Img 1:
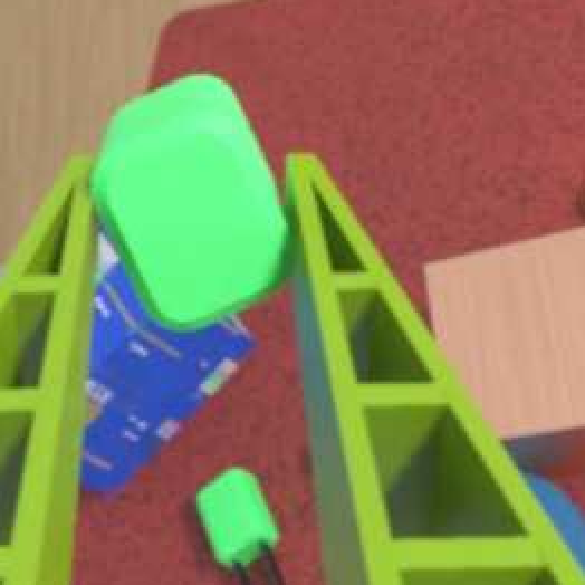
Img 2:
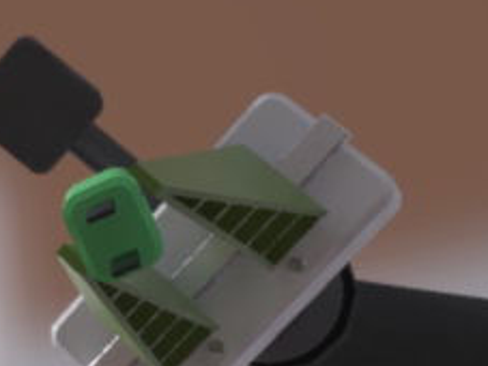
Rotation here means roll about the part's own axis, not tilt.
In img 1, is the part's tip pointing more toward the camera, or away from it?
Away
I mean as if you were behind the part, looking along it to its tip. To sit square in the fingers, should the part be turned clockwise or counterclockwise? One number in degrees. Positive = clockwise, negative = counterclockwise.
24.7
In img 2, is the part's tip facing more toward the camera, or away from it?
Toward
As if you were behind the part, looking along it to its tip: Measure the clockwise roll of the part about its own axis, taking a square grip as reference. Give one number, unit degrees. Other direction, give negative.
-24.7
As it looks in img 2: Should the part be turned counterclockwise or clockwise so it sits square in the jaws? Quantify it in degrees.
Counterclockwise, 24.7 degrees
